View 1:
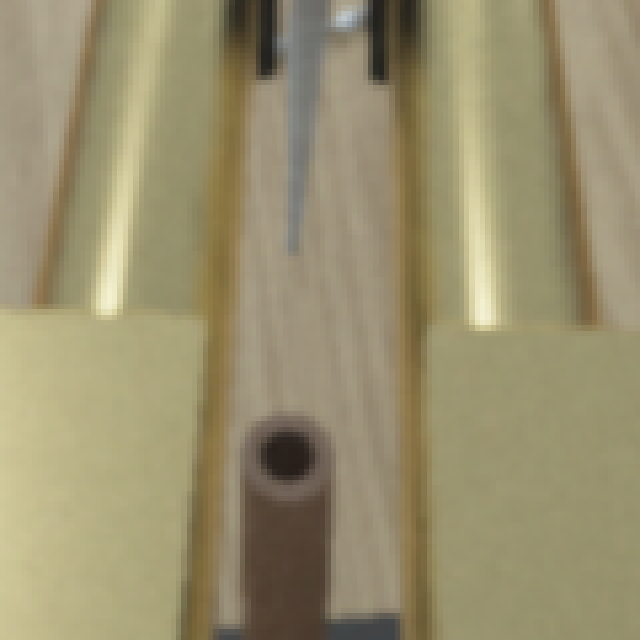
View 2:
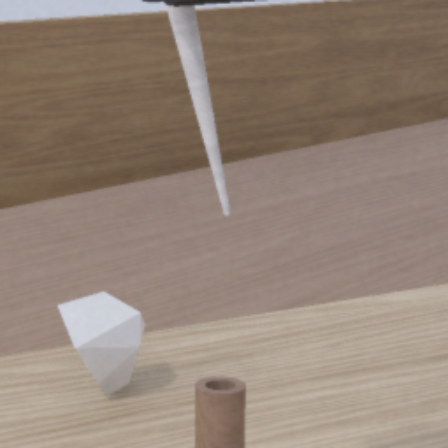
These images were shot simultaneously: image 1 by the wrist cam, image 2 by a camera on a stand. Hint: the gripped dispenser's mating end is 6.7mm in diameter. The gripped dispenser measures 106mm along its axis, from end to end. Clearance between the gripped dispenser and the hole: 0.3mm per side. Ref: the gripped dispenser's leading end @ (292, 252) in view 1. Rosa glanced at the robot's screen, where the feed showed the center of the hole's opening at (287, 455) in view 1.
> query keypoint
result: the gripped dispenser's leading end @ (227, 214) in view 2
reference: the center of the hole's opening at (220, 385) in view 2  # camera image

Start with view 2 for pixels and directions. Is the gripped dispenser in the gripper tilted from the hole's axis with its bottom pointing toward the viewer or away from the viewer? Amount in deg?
Away, 3°
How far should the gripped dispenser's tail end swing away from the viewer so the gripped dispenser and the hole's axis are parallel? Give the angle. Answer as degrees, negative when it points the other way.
3
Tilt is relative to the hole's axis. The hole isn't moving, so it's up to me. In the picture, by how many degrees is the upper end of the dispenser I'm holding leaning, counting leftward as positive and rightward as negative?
13°
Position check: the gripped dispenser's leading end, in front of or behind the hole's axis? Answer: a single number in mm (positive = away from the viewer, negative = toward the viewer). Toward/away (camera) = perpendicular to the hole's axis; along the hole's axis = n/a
0.6
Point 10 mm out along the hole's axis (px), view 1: (288, 407)
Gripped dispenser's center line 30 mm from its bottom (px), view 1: (309, 22)
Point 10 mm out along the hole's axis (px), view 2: (220, 344)
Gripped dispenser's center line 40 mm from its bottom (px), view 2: (188, 39)
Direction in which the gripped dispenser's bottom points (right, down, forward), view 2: [0.23, 0.92, 0.32]
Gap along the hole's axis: 41.0 mm
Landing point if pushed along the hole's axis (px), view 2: (225, 384)
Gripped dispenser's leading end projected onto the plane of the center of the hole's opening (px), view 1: (288, 465)
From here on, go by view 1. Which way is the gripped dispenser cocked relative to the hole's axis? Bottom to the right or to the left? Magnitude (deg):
Left, 3°
